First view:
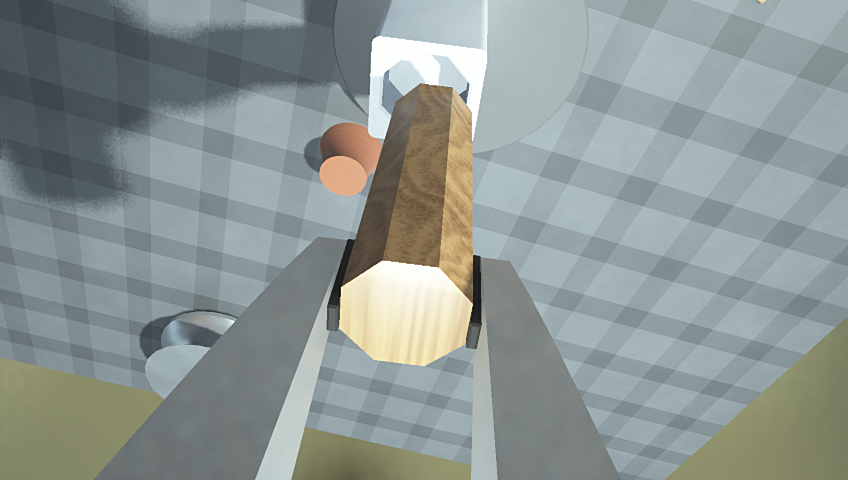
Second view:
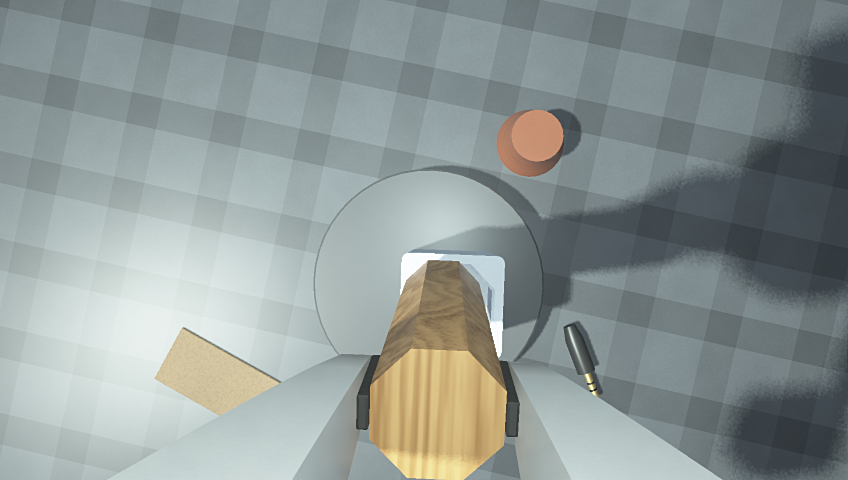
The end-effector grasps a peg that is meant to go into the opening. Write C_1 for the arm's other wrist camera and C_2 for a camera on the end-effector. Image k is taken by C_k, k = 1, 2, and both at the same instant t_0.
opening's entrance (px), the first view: (424, 96)
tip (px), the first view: (432, 122)
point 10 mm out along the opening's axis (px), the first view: (422, 109)
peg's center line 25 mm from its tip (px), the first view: (427, 153)
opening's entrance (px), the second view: (451, 305)
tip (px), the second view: (441, 296)
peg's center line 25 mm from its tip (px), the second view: (441, 314)
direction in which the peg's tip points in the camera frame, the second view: [0.04, -0.13, 0.99]
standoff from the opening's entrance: 10 mm
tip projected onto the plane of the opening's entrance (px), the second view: (441, 293)
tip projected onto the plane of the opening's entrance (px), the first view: (433, 108)
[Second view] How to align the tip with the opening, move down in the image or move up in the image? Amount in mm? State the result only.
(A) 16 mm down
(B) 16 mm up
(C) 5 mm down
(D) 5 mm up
C
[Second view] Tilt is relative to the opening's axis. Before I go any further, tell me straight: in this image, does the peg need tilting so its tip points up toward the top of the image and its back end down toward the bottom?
No
